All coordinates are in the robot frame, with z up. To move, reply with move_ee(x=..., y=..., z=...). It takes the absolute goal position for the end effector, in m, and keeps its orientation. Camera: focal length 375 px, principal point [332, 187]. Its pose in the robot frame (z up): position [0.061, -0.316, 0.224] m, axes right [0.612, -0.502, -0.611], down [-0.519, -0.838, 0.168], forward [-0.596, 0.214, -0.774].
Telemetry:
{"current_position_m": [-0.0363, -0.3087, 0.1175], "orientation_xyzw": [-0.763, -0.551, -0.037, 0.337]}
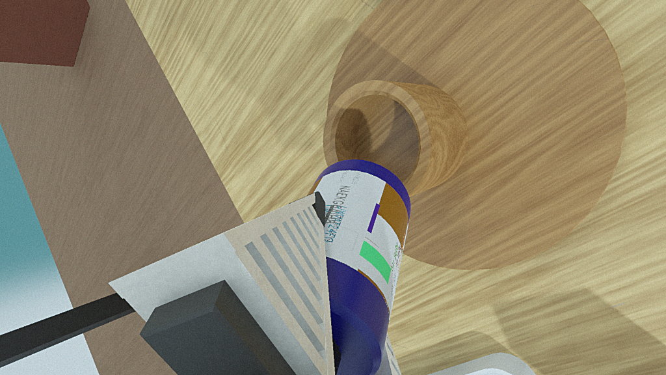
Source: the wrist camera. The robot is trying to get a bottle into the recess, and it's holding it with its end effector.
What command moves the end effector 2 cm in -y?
move_ee(x=-0.0363, y=-0.3287, z=0.1175)

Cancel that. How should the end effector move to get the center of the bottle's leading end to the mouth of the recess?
move_ee(x=-0.0279, y=-0.2852, z=0.0962)
